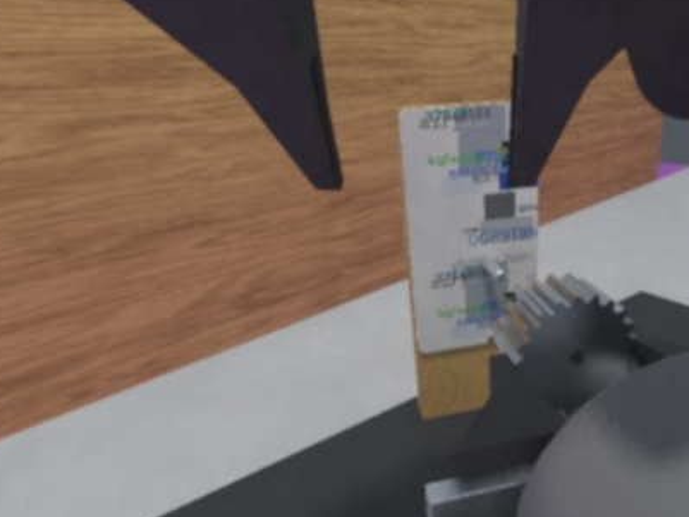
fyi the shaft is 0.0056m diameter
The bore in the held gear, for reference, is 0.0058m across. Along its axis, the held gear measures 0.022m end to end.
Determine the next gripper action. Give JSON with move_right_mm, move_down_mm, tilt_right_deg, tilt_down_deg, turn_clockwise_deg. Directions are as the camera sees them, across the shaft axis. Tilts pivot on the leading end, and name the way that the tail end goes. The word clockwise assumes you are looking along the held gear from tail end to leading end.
{"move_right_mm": 0.1, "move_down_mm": 0.0, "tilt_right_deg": 0, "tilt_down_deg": 0, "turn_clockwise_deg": 0}
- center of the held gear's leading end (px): (551, 330)
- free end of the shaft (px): (501, 276)
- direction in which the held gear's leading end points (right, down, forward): [-0.26, -0.35, 0.90]
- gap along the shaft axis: 59.2 mm
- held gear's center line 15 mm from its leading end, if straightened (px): (569, 348)
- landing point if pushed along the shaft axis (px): (501, 276)
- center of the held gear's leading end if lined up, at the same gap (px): (552, 330)
